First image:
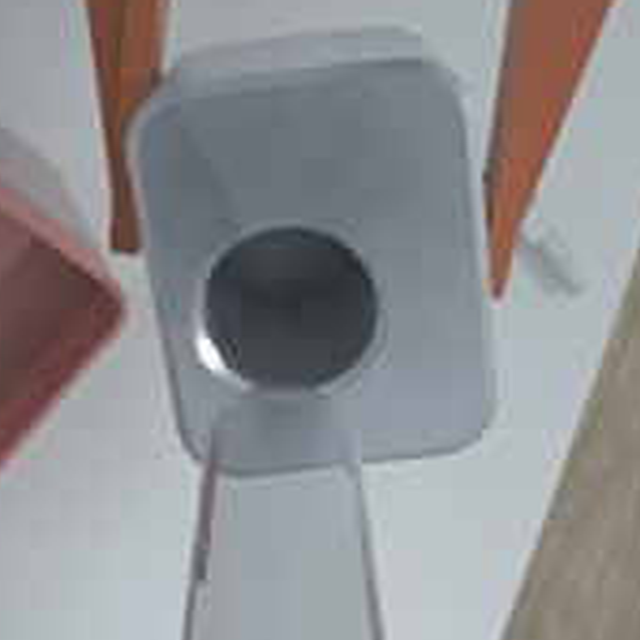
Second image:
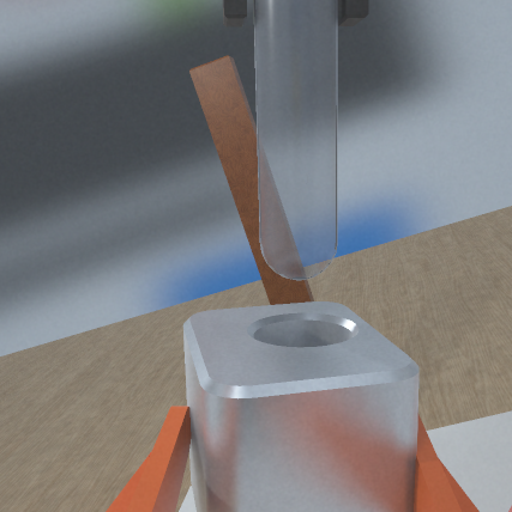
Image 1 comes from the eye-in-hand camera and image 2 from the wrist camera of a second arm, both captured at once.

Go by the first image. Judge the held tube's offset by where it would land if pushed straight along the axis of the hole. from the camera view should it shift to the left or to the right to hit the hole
to the right

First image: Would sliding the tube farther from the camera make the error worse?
Yes

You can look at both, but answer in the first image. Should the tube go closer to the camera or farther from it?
Closer

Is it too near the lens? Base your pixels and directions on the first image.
No
